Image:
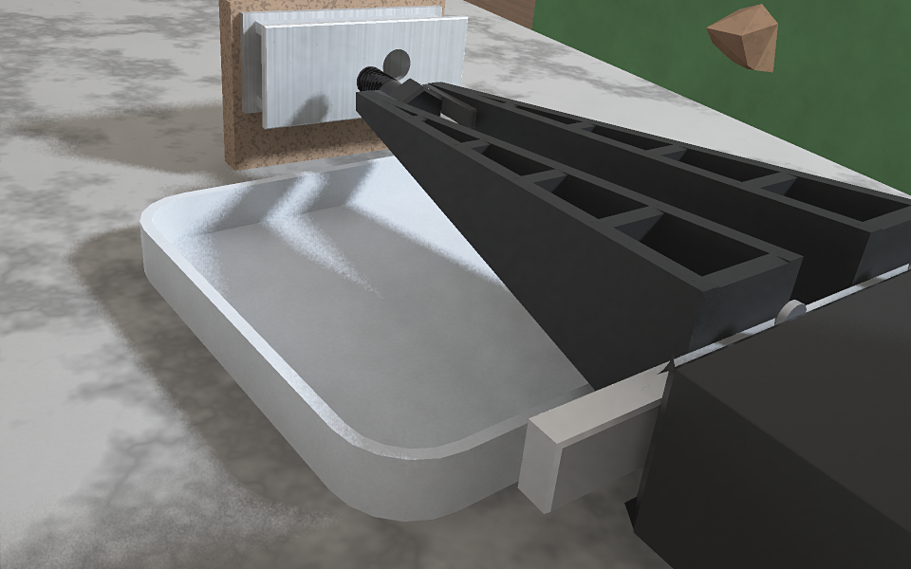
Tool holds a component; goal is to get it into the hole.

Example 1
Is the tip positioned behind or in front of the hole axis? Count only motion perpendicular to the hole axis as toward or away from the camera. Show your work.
Tip at (368, 79), hole at (396, 65)
Gap along the axis ≈ 10.4 mm
Pushed straight in, it lands at (350, 69)
Its miss has a component of 40.1 px toward the viewer
Scale that way ≈ 2.98 px/mm
Offset = 40.1 / 2.98 = 13.5 mm
Answer: in front

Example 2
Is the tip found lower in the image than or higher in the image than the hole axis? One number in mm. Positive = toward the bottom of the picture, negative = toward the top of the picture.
7.2

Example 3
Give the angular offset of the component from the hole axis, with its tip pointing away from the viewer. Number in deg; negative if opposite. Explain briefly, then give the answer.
If it were straight, the component would be seen about 34° from end-on
It's seen about 35° from end-on
Its back end leans 35 - 34 = 1° away from the viewer, so its tip points toward the viewer
Answer: -1

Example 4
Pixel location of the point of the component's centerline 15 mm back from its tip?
(397, 98)

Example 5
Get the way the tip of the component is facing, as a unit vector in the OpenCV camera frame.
[-0.56, -0.49, 0.67]
